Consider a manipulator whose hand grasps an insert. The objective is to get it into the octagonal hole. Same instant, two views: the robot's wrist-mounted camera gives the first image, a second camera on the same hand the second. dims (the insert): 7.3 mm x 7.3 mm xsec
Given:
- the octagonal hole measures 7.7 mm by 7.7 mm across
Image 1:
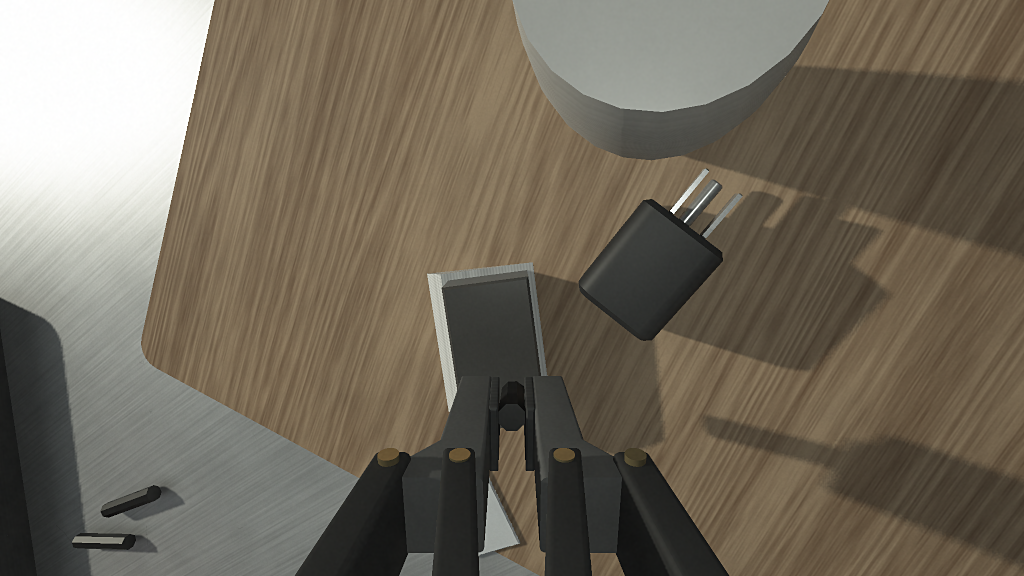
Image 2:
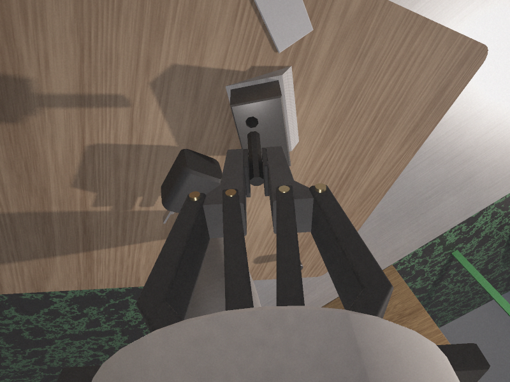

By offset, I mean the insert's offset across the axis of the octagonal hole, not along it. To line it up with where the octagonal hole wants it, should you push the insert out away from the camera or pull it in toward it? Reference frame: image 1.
Push out
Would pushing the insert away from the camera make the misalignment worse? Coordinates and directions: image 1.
No
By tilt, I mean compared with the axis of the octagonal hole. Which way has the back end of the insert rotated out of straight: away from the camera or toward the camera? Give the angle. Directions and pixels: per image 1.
Toward the camera, 8.6°
